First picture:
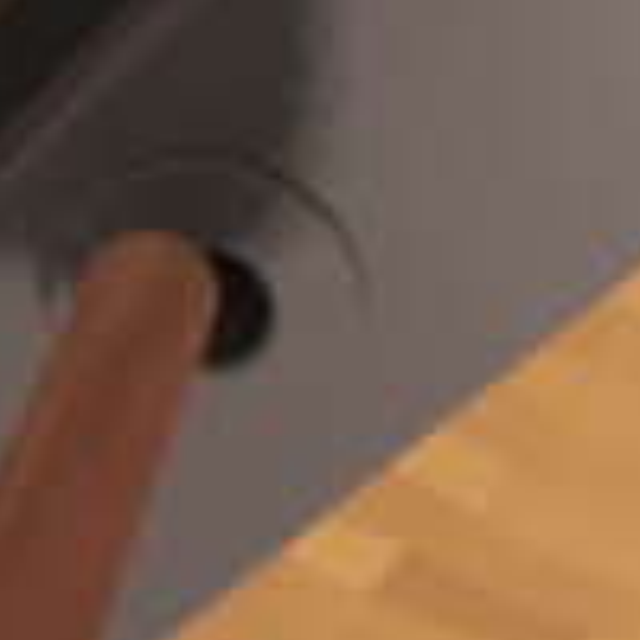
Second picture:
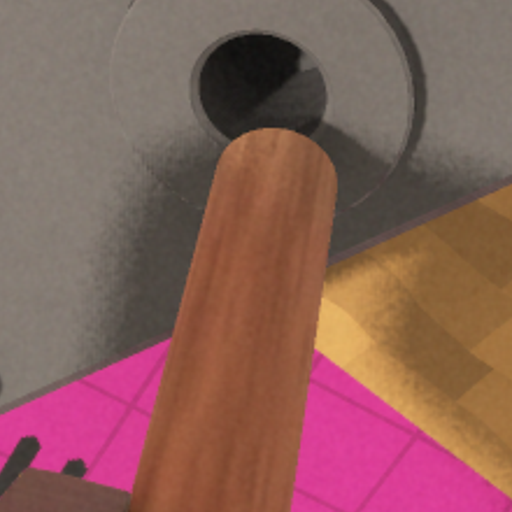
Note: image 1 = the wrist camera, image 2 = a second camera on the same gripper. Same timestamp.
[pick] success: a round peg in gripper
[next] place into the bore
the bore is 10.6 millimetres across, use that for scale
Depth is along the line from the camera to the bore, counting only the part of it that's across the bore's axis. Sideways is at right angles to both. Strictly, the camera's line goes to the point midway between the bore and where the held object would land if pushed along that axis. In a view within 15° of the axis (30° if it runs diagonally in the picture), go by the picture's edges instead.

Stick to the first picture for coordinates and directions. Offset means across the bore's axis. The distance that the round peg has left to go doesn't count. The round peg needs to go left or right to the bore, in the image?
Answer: Right

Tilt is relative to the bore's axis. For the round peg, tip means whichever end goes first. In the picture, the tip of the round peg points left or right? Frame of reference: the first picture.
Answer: right

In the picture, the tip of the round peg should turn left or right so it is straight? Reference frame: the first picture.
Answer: left

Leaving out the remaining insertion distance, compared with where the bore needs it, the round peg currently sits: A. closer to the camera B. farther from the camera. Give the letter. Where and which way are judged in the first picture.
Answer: A
